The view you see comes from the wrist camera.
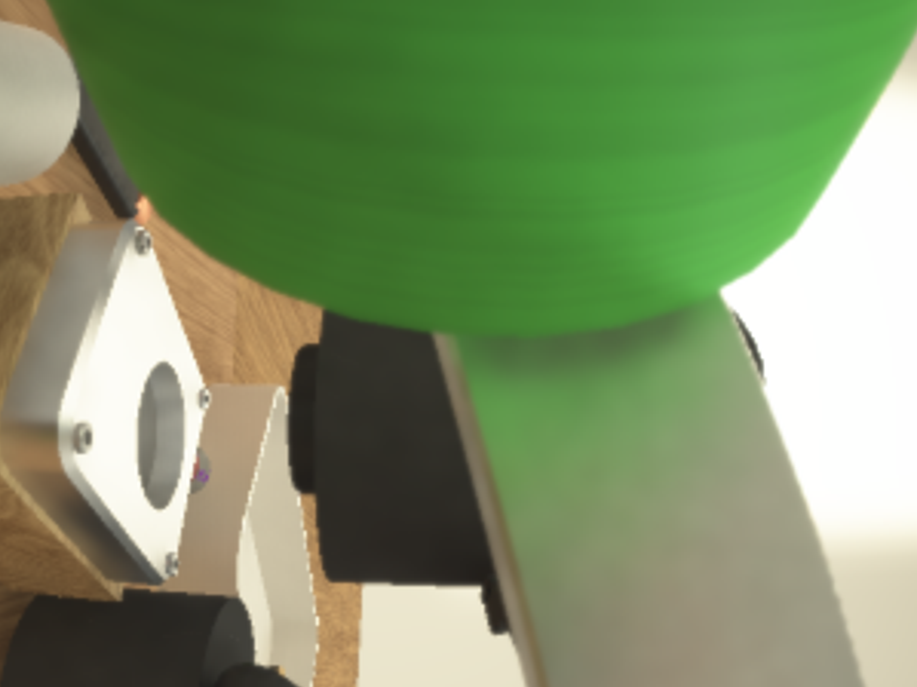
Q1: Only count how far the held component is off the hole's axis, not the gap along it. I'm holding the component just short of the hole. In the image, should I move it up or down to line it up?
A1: down
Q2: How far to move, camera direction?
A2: 10.2 mm away from the camera.
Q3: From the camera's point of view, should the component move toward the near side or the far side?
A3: Toward the far side.
